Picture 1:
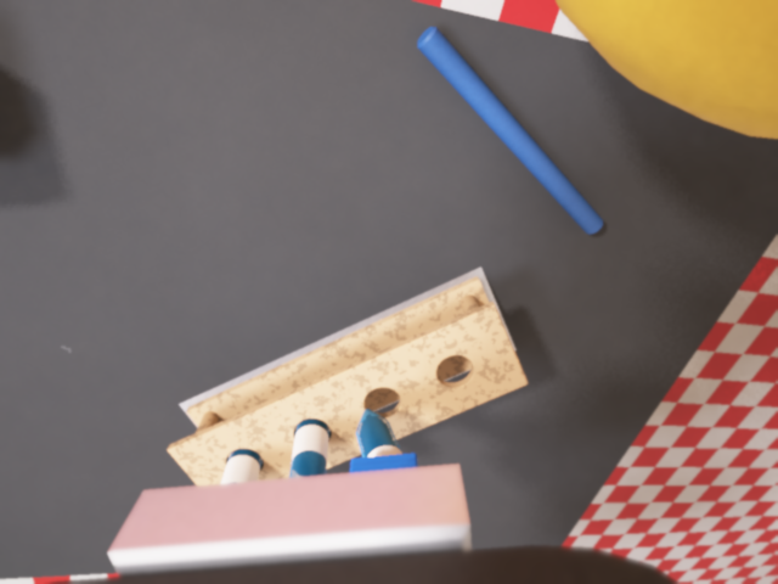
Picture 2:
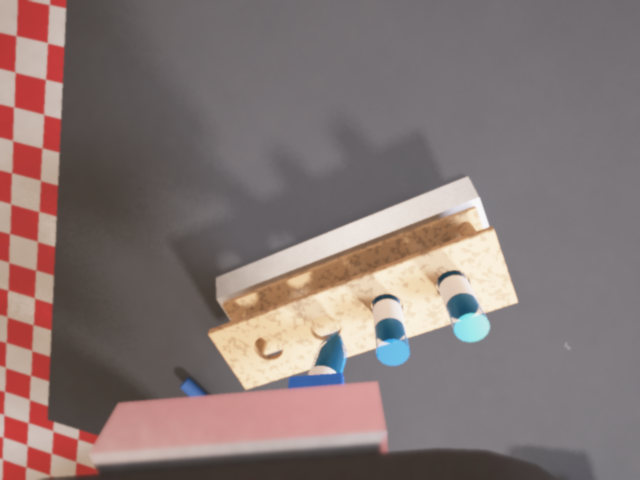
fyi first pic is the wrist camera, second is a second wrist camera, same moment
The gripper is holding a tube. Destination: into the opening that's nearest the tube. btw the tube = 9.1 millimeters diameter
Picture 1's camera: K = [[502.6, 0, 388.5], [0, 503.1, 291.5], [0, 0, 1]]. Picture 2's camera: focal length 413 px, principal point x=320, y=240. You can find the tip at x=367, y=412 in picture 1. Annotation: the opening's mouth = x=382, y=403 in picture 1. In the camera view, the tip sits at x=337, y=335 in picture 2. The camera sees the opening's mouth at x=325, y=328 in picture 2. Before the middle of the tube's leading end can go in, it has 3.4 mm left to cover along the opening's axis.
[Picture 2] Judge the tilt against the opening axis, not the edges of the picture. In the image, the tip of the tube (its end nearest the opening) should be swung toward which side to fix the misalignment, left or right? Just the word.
left

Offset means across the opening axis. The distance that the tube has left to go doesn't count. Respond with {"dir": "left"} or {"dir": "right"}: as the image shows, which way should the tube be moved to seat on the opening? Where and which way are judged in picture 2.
{"dir": "left"}
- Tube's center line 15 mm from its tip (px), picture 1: x=379, y=447
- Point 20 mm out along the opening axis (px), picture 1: x=387, y=452
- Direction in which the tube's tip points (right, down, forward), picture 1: [-0.24, -0.36, 0.90]
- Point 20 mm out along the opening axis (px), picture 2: x=321, y=370
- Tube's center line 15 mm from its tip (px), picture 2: x=327, y=366
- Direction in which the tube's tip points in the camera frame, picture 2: [0.24, -0.42, 0.88]
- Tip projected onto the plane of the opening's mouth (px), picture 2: x=338, y=328
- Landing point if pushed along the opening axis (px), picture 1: x=366, y=404
